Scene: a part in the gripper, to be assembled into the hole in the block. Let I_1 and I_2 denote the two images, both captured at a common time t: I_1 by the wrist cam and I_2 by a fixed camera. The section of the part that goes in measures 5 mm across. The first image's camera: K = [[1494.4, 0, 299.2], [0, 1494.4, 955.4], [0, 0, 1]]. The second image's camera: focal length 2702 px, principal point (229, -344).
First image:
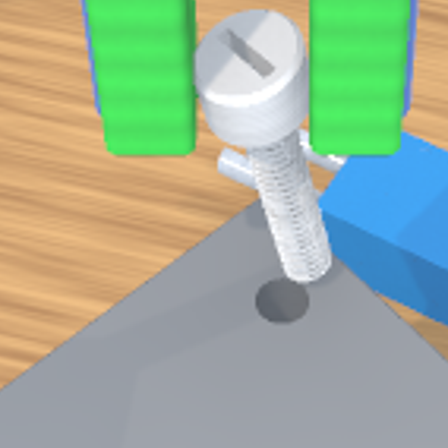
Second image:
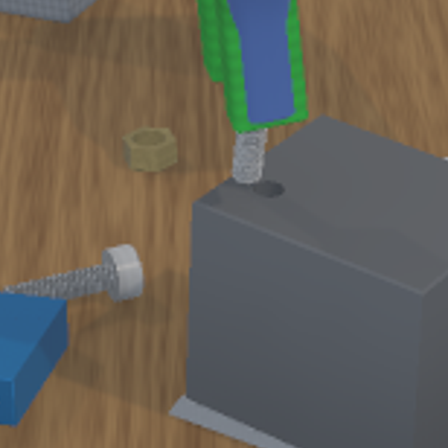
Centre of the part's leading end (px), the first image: (307, 261)
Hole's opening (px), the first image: (282, 301)
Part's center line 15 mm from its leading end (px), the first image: (272, 142)
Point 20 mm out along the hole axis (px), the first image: (279, 137)
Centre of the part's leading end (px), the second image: (246, 174)
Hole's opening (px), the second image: (268, 189)
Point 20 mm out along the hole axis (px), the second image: (273, 80)
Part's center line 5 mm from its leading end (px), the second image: (249, 151)
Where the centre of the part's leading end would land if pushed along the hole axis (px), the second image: (246, 183)
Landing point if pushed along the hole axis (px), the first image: (307, 273)
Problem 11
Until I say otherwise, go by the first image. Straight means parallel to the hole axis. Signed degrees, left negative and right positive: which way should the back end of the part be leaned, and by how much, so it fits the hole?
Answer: +12.1°
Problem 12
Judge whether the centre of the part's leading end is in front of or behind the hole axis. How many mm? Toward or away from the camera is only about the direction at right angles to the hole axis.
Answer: 3.2 mm behind
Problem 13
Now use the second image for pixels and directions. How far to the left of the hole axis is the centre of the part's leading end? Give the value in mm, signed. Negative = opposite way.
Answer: 3.7
